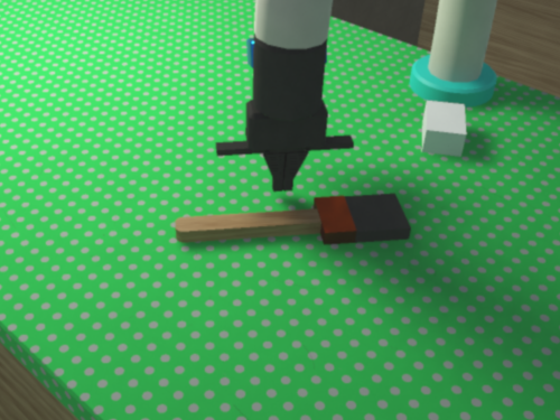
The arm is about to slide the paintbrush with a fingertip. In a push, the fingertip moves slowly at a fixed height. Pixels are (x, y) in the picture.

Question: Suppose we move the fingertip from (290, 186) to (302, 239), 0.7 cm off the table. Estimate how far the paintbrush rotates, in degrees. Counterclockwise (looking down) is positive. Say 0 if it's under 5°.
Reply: 22
